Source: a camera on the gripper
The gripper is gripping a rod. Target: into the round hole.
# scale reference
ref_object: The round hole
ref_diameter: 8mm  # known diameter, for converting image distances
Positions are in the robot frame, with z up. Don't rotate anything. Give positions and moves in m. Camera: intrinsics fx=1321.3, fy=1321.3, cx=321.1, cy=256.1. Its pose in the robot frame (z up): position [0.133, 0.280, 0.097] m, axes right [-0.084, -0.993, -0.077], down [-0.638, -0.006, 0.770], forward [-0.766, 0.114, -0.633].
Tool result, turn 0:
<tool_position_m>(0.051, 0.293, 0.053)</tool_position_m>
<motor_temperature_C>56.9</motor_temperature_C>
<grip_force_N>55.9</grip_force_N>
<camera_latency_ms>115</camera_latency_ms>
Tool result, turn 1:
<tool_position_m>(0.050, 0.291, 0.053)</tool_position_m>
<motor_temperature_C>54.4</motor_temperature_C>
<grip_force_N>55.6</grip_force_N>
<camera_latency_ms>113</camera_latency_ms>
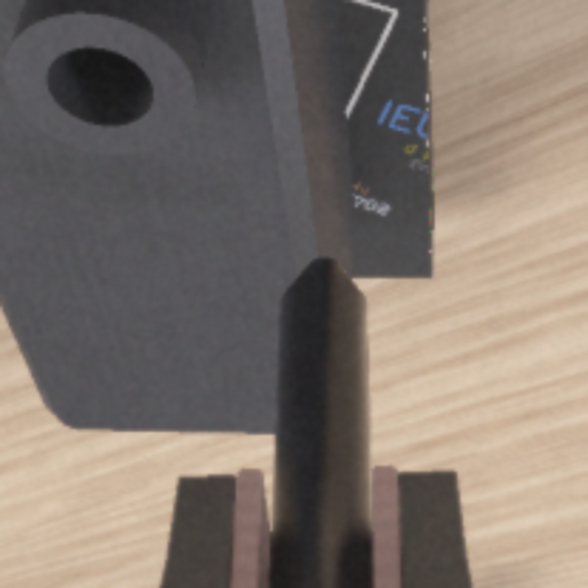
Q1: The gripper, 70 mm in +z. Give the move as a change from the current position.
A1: (0.000, 0.000, 0.070)

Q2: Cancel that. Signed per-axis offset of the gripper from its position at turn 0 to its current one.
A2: (-0.001, -0.002, 0.000)

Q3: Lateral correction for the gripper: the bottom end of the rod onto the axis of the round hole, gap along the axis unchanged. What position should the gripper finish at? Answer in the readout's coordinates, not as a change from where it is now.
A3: (0.069, 0.306, 0.053)
